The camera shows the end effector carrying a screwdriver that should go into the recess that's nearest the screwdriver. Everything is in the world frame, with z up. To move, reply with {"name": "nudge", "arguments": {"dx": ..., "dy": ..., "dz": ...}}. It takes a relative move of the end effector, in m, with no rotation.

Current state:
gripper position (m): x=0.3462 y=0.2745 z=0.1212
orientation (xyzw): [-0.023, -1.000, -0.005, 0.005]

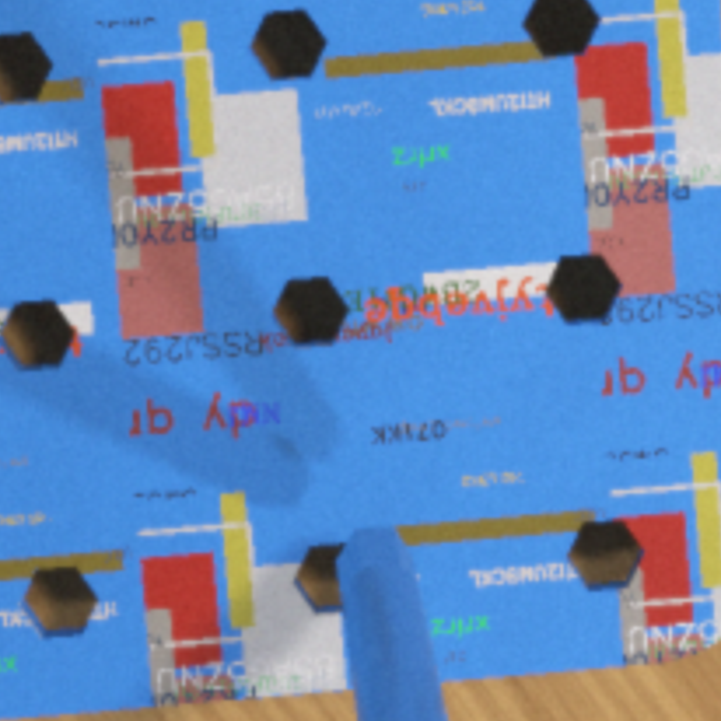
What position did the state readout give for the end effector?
x=0.3462 y=0.2745 z=0.1212

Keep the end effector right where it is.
{"name": "nudge", "arguments": {"dx": 0.0000, "dy": 0.0000, "dz": 0.0000}}
